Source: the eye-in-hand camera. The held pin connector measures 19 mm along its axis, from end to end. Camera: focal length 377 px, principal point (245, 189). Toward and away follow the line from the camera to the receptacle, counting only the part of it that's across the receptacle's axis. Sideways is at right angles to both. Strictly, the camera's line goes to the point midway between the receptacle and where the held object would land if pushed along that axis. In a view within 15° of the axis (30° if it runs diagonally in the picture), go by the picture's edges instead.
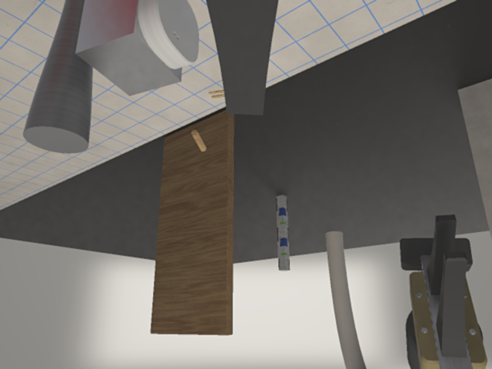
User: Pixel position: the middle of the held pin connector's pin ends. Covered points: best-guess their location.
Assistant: (210, 95)
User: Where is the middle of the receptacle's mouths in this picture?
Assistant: (176, 35)
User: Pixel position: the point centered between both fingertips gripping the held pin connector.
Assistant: (245, 96)
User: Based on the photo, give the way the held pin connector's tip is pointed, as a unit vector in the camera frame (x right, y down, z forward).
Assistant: [-0.94, 0.06, 0.33]
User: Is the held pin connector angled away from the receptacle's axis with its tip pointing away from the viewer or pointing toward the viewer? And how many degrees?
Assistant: Hard to tell from this view: somewhere between 17° toward and 12° away. A closer look or another angle would help.
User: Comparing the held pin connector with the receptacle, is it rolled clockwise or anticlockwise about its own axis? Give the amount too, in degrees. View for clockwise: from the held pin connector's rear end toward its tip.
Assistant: Unclear from this view: probably between 24° clockwise and 22° anticlockwise. A closer look or another angle would help.
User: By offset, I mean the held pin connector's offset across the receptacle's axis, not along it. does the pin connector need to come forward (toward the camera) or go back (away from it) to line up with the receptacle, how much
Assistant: back, 18.9 mm
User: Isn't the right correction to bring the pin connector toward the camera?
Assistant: No
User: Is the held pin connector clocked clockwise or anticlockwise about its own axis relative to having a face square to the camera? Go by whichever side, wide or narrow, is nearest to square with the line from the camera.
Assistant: clockwise
